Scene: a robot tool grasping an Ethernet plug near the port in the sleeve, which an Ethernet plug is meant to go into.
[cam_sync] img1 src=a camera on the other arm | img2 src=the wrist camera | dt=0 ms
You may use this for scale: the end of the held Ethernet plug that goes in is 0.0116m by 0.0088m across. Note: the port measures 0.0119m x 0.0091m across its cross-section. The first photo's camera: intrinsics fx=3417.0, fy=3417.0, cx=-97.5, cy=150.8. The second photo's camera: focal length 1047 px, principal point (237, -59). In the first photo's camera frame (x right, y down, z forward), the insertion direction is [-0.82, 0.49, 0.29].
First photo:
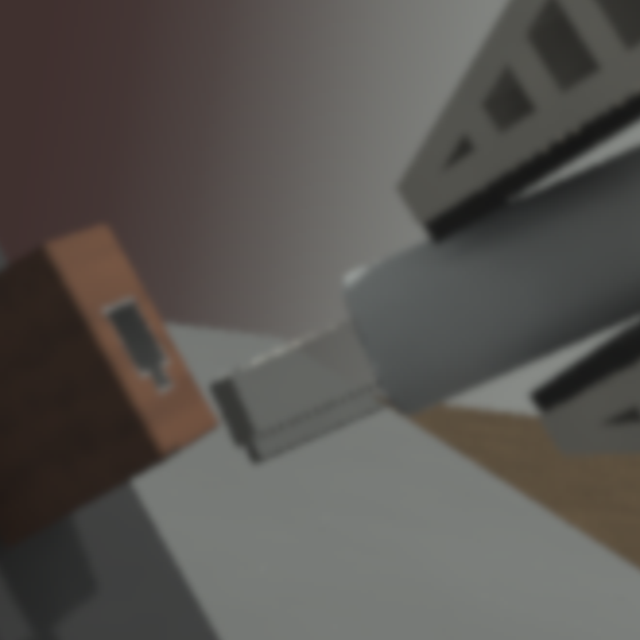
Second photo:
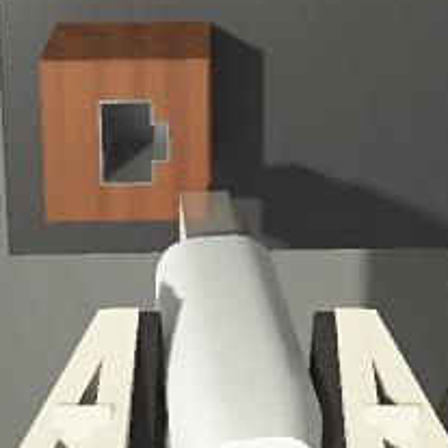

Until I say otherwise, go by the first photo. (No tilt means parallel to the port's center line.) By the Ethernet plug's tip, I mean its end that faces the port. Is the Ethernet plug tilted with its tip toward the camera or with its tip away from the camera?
It's tilted 2° with its tip toward the camera.
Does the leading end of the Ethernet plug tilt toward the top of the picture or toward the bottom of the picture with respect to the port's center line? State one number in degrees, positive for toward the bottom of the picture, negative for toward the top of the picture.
-5
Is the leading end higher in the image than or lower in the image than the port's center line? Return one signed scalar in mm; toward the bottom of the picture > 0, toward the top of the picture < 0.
10.7
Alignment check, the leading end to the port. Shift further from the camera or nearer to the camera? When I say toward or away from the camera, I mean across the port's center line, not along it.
further
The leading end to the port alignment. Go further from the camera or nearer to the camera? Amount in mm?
further, 9.9 mm
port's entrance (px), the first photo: (136, 336)
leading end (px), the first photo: (233, 409)
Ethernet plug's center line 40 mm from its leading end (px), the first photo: (621, 237)
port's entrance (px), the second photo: (126, 143)
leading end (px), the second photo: (203, 231)
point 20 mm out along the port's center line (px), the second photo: (115, 207)
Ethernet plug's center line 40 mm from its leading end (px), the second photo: (240, 412)
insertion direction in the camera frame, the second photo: [-0.03, -0.21, 0.98]
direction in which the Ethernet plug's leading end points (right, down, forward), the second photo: [-0.12, -0.18, 0.98]
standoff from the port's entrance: 7.3 mm
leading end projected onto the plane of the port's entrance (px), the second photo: (203, 206)
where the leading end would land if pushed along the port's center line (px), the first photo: (168, 446)
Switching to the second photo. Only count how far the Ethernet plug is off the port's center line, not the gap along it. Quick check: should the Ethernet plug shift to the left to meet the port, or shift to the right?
It should shift to the left.
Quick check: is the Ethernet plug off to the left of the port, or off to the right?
It's off to the right.
